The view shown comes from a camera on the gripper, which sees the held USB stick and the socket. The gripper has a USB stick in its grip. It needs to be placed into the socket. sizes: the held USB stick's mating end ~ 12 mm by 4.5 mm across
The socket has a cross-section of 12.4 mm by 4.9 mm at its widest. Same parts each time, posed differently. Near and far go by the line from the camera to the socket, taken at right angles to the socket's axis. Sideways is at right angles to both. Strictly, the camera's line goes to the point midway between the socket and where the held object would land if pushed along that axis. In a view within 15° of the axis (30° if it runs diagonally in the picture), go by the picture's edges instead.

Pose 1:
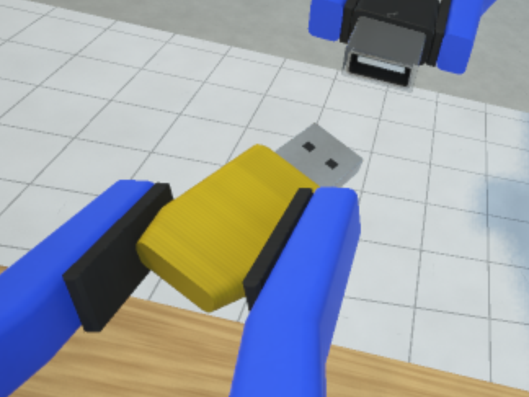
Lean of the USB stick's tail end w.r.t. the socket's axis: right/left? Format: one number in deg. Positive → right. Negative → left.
-24
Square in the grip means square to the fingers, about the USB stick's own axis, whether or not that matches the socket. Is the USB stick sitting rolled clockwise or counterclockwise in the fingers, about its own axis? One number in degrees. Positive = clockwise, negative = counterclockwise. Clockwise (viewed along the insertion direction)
26
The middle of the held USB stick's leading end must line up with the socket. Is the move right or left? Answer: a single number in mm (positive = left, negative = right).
-2.8
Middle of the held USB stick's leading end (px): (336, 147)

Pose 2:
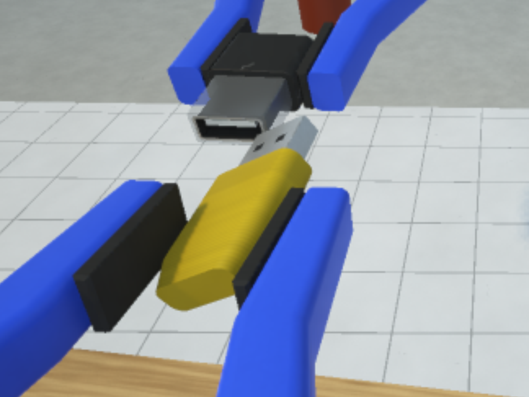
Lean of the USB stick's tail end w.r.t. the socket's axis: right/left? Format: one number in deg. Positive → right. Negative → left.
-1
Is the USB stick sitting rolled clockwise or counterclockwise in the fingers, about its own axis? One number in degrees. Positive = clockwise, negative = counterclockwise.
-29
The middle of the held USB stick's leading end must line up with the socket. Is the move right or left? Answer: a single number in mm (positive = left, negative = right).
9.4
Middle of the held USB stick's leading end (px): (288, 132)

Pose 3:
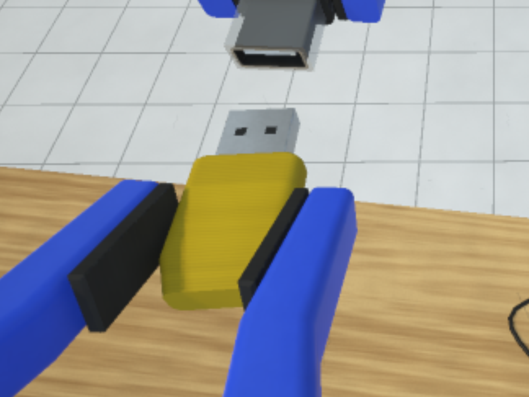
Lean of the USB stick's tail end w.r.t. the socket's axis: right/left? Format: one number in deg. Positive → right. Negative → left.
0
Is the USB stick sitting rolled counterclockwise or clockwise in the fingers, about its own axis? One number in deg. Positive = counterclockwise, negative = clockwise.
1
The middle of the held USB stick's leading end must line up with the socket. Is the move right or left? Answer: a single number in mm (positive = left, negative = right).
2.1
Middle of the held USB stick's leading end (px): (265, 116)
